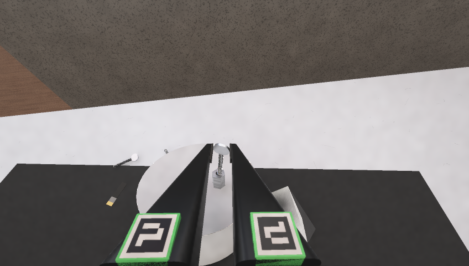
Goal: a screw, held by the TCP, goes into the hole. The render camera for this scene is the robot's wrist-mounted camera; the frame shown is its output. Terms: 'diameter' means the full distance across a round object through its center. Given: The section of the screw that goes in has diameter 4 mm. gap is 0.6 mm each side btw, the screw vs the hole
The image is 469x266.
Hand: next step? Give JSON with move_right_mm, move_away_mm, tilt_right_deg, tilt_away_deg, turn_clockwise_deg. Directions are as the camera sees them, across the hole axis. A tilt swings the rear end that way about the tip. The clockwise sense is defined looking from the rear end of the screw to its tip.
{"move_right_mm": -0.8, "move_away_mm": 2.0, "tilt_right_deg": -4, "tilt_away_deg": 7, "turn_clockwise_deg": 0}
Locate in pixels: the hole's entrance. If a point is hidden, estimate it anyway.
[218, 173]
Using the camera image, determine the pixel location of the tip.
[219, 173]
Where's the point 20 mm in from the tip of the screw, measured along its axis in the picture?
[220, 157]
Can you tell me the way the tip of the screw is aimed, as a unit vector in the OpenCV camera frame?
[-0.11, 0.77, 0.63]
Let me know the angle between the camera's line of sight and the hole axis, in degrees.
44°
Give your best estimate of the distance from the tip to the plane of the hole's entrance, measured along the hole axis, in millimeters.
1.7 mm
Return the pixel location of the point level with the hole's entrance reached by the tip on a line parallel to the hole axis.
[219, 174]
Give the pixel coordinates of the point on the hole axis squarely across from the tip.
[218, 171]
